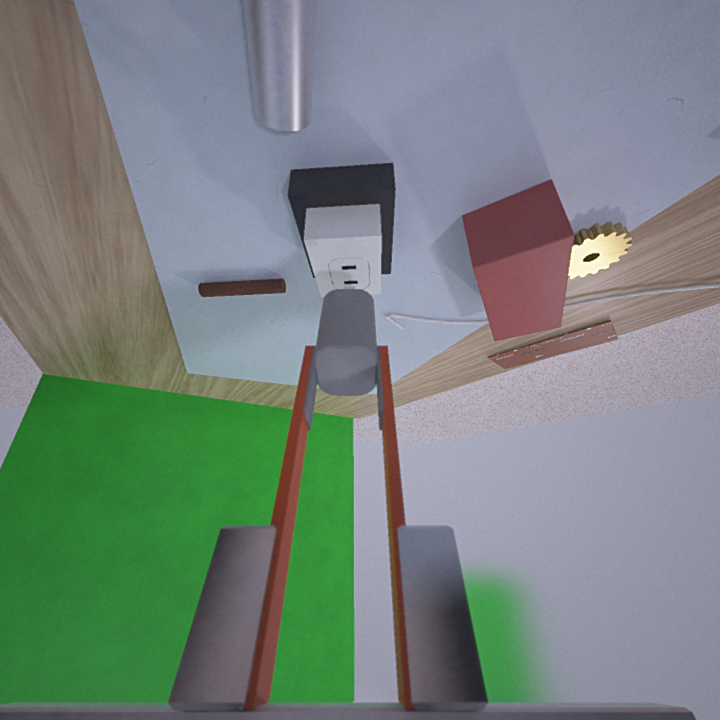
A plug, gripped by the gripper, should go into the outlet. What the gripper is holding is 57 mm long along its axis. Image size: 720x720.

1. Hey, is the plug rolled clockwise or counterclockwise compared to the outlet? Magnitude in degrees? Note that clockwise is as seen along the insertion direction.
Clockwise, 4°
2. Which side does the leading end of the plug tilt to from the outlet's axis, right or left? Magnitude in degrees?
Right, 1°
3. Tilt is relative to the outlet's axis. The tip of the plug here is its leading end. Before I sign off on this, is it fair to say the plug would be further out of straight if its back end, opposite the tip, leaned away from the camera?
No
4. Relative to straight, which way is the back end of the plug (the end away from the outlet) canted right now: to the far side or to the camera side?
Camera side
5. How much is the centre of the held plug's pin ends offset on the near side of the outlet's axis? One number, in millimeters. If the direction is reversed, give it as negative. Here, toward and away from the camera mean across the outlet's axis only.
0
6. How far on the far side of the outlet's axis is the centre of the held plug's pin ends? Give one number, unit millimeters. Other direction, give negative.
0
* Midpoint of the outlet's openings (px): (349, 275)
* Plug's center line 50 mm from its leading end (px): (346, 362)
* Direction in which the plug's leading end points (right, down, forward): [0.00, -0.70, 0.71]
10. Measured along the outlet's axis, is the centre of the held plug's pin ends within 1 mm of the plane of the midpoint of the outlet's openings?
No
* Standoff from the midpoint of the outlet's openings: 15 mm
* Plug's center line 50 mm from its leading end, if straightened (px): (349, 384)
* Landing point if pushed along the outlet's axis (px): (349, 275)
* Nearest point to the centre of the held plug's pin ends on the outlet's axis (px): (349, 297)
